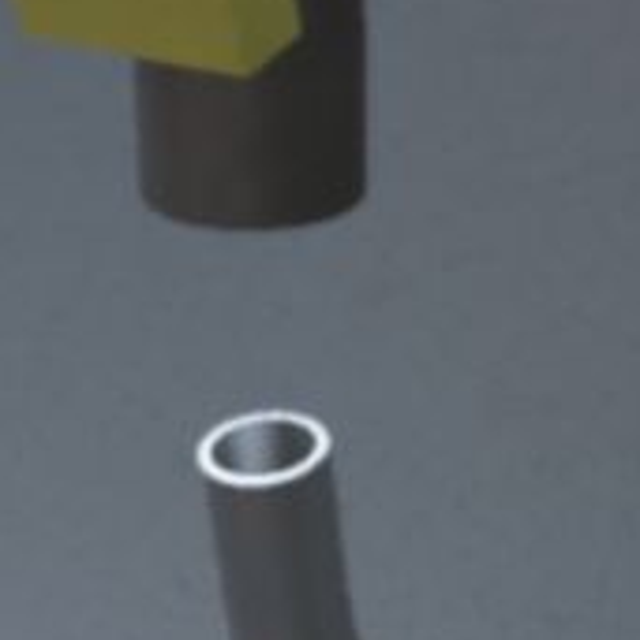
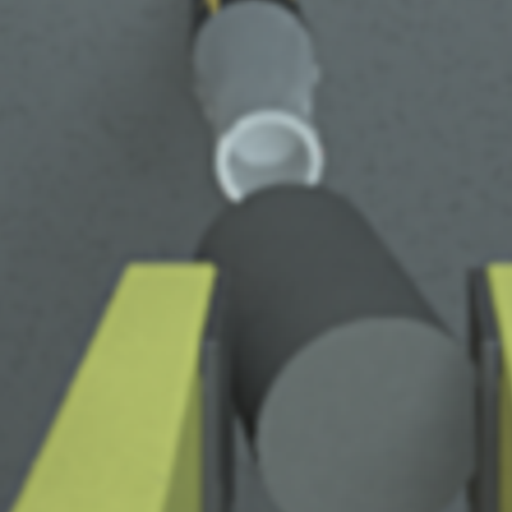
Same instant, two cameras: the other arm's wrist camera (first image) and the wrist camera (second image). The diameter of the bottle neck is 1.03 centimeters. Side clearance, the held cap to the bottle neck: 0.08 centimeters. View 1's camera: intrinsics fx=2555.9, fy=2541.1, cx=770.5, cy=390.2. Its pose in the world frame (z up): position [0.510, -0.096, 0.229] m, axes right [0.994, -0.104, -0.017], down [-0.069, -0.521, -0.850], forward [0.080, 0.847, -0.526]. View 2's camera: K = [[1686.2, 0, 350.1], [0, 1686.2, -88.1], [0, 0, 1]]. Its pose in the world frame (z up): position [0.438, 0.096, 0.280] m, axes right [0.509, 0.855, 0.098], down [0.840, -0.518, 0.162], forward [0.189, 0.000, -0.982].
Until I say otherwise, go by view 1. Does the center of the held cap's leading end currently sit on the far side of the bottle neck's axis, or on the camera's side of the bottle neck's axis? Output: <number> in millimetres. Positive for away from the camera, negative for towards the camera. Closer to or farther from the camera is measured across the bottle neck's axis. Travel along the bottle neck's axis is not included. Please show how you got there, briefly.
View 1: leading end at [254, 192], bottle neck at [263, 447]
View 2: leading end at [285, 273], bottle neck at [269, 163]
Let g be the gap along the axis, d the offset away from view 1's camera, and s the offset to the right in view 1
s ≈ 2.0 mm
In view 1 it looks 18.8 mm out along the axis: 0.85 g + 0.53 d = 18.8
In view 2 it looks -0.2 mm across the axis (right is positive): 0.87 d + 0.5 s = -0.2
Solving: g = 23.0 mm, d = -1.4 mm
So: -1.4

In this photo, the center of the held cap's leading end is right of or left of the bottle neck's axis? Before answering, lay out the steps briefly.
Leading end at [254, 192], bottle neck at [263, 447]
Gap along the axis ≈ 23.0 mm
Pushed straight on, it lands at [290, 452]
Its miss has a component of 25.9 px right
Scale that way ≈ 12.97 px/mm
Offset = 25.9 / 12.97 = 2.0 mm
So: right
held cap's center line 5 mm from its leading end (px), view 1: [252, 128]
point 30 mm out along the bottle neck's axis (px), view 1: [213, 102]
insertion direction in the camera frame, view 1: [0.02, 0.85, 0.53]
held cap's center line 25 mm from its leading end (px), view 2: [359, 403]
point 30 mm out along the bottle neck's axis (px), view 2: [288, 277]
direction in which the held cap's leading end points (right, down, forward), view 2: [-0.25, -0.17, 0.95]
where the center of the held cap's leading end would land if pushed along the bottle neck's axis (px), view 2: [271, 186]

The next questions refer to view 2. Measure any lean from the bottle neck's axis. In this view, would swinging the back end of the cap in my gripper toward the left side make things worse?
No
